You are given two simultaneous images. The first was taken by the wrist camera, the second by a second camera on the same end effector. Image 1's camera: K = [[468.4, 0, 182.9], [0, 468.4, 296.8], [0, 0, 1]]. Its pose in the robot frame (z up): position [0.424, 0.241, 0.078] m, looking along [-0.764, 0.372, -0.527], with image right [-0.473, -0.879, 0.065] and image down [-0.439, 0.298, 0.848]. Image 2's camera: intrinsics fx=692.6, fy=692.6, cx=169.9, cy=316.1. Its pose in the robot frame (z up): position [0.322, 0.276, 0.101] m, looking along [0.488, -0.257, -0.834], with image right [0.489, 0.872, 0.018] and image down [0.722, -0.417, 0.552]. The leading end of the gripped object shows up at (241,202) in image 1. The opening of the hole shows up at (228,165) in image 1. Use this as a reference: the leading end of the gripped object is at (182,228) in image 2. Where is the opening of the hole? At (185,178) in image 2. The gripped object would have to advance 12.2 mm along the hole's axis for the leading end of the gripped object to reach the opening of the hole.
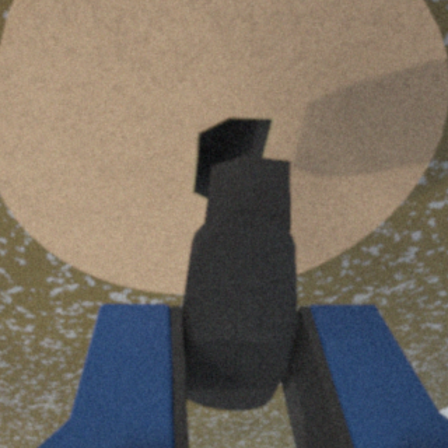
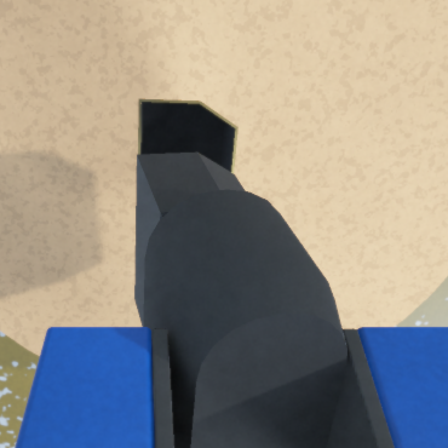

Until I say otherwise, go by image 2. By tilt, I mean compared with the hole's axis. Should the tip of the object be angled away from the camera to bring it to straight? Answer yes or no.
yes
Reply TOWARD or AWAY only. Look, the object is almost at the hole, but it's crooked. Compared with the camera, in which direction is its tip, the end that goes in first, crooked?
TOWARD
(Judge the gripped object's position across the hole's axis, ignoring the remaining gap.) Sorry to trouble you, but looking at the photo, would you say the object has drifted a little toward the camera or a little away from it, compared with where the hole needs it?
away
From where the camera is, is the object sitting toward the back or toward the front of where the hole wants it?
back
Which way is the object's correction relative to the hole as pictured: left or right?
Right
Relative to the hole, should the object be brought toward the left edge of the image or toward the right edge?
It should be brought toward the right edge.
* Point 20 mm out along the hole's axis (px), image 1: (241,241)
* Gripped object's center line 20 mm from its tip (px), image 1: (235,288)
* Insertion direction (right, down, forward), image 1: [-0.06, -0.85, 0.53]
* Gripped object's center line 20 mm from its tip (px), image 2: (220,314)
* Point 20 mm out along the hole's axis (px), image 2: (191,240)
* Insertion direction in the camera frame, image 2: [-0.02, -0.55, 0.83]
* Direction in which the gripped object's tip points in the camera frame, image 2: [-0.20, -0.58, 0.79]
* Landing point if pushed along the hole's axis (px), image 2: (179,191)
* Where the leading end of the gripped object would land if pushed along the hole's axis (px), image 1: (233,156)
